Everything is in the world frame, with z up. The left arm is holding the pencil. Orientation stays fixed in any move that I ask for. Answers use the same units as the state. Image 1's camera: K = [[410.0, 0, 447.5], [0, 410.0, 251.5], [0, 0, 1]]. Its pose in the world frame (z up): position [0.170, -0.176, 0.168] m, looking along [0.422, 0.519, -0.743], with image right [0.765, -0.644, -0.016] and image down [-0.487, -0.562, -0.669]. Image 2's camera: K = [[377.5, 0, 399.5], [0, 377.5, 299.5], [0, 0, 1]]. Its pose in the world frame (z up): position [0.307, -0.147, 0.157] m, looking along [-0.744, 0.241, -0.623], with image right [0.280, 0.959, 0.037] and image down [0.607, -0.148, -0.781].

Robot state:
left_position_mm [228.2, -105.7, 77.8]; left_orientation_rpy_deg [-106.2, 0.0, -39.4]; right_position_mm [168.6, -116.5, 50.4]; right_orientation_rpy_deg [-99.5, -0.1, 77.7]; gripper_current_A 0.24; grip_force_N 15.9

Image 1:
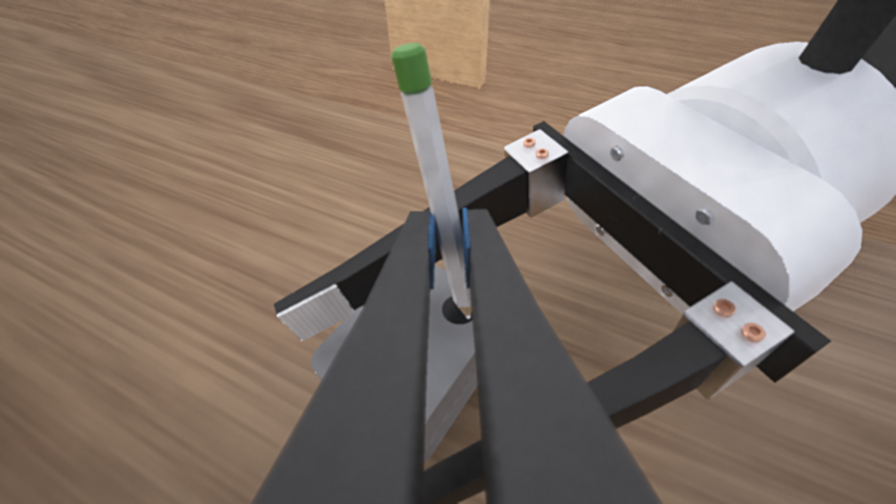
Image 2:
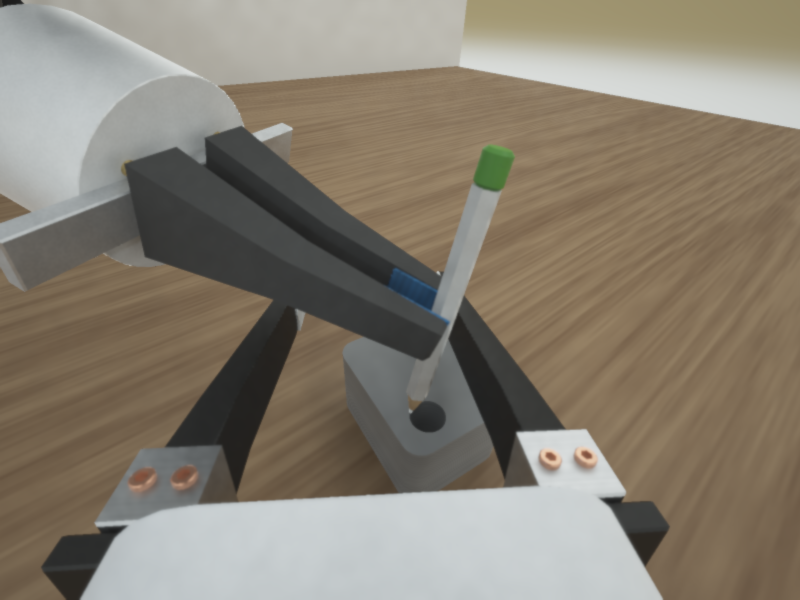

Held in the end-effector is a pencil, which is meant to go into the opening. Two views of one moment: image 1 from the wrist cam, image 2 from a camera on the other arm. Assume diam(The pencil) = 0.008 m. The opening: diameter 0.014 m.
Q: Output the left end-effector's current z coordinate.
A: 77.8
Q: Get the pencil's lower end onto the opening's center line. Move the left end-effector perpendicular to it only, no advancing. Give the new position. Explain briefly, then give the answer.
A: Now at [228.2, -105.7, 77.8]
Move by [1.3, 6.6, 0.0]
x: 228.2 + 1.3 = 229.5
y: -105.7 + 6.6 = -99.1
z: 77.8 + 0.0 = 77.8
Final answer: [229.5, -99.1, 77.8]
